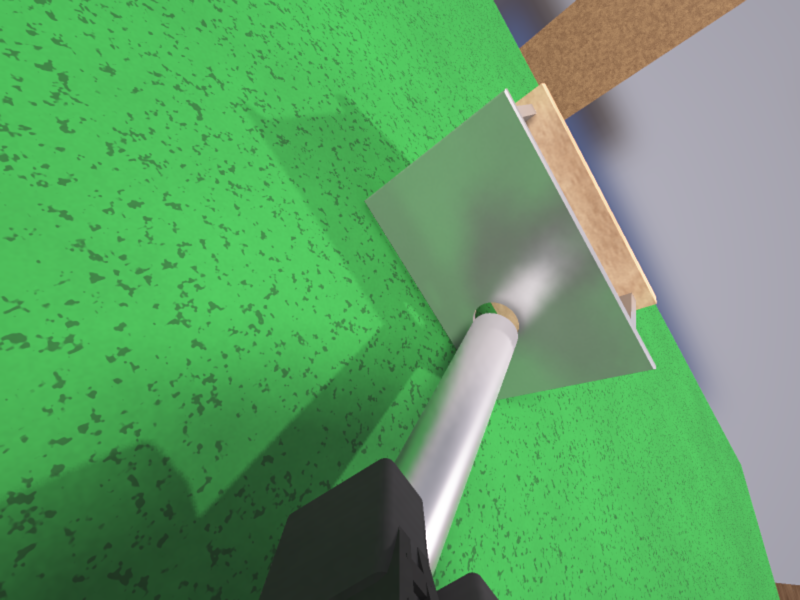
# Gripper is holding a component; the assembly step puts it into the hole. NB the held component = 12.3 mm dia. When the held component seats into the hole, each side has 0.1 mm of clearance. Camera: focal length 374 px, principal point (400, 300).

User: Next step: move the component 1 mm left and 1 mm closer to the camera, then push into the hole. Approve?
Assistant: No. Swing the component's rear end 3 degrees left, pivoting on its tip. Then make that move, and push it straight in.
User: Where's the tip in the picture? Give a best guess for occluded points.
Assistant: (494, 331)
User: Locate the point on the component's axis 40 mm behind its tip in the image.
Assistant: (441, 448)
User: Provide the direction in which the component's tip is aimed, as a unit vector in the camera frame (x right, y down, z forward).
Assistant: [0.44, -0.47, 0.77]
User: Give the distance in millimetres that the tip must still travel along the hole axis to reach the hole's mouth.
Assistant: 3 mm
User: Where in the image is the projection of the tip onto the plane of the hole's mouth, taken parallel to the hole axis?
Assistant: (497, 326)
